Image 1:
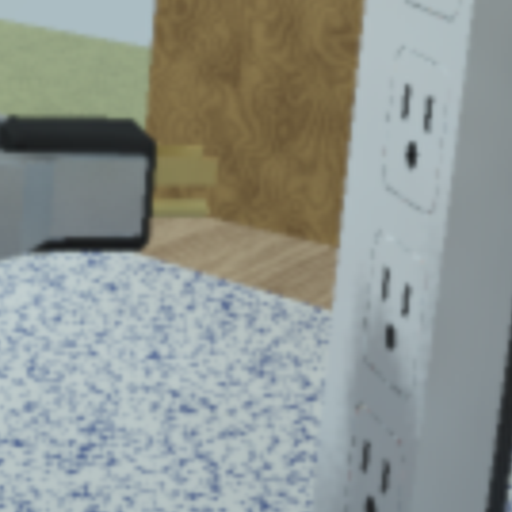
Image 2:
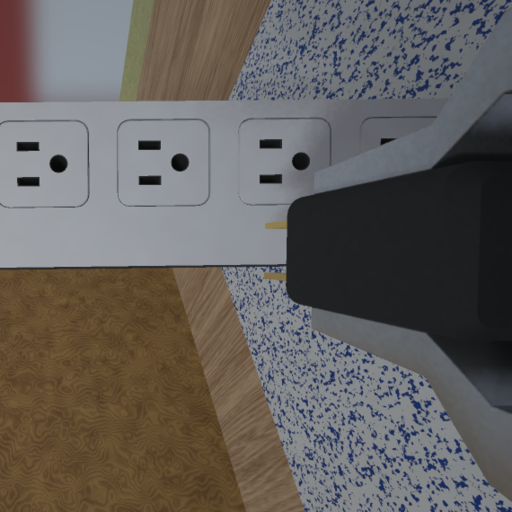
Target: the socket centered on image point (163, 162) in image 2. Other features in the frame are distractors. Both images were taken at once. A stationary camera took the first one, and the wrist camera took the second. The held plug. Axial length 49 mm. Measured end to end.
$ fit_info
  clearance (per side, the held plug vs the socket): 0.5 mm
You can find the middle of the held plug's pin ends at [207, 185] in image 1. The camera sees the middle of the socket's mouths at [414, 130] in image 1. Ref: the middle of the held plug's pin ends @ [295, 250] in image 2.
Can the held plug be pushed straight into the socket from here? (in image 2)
Not yet. Shift the held plug 0.037 m toward the top of the picture and 0.012 m toward the viewer. Then push it straight in.
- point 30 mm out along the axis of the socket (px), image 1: [291, 127]
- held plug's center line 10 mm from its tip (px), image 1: [167, 185]
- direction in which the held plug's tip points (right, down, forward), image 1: [0.95, 0.00, 0.32]
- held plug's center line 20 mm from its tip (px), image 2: [363, 251]
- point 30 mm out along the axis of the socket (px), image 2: [198, 136]
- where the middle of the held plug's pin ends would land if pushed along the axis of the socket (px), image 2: [223, 250]
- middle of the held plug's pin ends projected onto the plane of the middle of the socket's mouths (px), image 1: [353, 186]
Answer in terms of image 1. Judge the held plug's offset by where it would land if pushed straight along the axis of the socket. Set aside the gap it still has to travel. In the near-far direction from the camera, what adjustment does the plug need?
Move it nearer the camera.
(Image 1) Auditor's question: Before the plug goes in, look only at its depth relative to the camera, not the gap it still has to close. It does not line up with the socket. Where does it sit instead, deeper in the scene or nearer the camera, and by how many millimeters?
Deeper in the scene, 36 mm
